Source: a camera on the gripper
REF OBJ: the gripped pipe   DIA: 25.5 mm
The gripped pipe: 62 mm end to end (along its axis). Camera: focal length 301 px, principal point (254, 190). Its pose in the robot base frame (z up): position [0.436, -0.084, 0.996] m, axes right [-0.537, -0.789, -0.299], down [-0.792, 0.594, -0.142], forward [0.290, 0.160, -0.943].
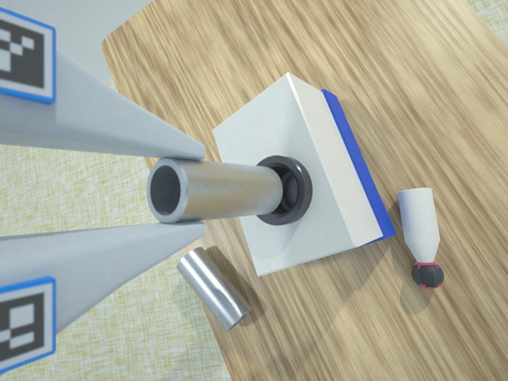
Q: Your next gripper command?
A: It's lined up and straight, so guide it straight in.

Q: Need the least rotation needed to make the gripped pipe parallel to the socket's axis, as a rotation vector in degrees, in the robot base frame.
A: [0, 0, 0]

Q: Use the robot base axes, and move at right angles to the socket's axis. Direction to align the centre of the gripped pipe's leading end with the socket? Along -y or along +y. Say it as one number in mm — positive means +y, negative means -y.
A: 0

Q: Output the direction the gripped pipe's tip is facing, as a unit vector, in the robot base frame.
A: [-0.10, -0.36, -0.93]

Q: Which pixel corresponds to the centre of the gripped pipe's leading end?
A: (262, 190)

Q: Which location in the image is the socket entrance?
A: (274, 190)

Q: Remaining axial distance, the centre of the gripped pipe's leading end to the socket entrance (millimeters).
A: 11 mm

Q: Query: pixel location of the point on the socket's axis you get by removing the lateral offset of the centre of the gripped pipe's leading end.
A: (262, 190)

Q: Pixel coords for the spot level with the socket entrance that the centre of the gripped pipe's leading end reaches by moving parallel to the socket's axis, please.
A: (274, 190)
